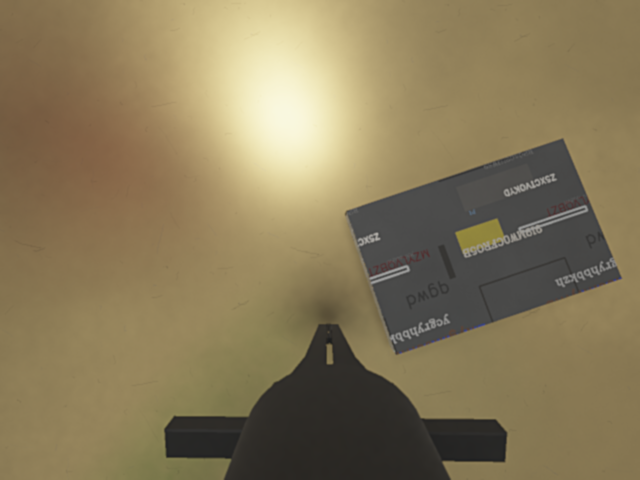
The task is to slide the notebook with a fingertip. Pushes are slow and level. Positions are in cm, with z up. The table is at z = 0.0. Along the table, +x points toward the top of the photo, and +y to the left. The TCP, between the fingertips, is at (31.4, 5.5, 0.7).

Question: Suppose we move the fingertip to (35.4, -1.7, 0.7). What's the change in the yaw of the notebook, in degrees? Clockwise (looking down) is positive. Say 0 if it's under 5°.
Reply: 0
